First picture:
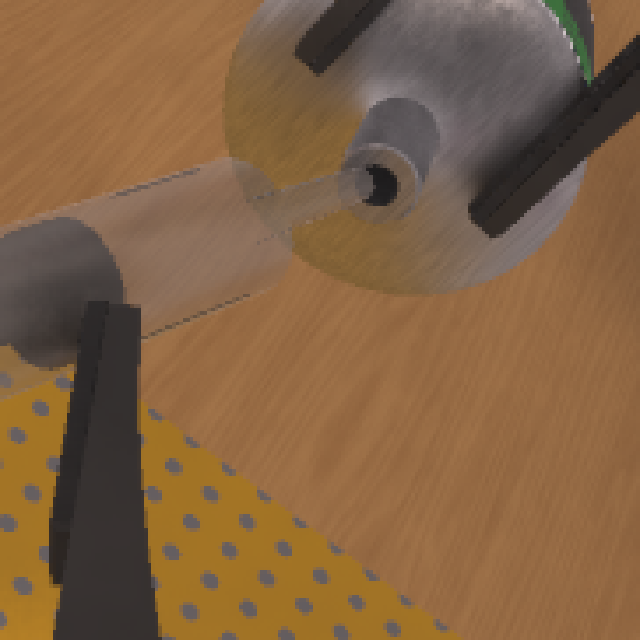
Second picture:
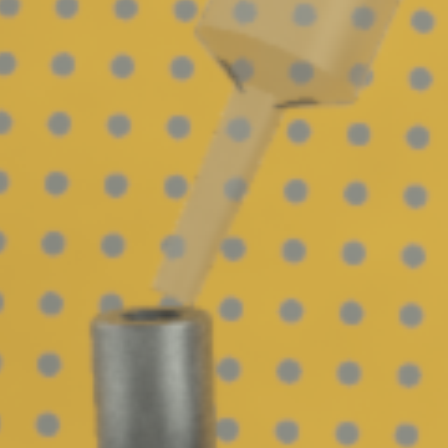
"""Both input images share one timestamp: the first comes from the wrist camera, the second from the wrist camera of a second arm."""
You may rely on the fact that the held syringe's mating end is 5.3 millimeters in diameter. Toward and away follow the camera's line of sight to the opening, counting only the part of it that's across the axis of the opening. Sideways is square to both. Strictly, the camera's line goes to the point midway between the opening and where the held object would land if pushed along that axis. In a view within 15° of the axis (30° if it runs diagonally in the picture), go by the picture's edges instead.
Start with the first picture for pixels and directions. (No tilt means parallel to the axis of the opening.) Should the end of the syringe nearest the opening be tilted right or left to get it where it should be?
left
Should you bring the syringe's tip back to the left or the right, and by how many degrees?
The left, 27°
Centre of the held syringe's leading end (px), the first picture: (360, 183)
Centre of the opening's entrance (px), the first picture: (376, 186)
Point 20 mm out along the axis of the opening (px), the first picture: (350, 245)
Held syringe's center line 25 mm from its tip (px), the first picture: (227, 230)
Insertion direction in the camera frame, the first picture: [0.26, -0.39, 0.88]
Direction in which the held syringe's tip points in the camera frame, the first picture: [0.68, -0.26, 0.68]
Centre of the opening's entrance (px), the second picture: (150, 315)
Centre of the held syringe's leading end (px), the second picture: (172, 296)
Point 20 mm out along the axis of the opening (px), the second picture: (143, 92)
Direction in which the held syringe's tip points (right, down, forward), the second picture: [-0.39, 0.92, -0.03]
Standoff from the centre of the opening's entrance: 1.5 mm
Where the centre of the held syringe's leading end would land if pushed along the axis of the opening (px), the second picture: (173, 313)
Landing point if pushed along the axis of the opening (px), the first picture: (362, 179)
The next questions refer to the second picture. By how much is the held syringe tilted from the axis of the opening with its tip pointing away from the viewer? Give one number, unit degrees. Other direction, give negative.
-12
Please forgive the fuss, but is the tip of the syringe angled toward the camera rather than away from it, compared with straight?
Yes
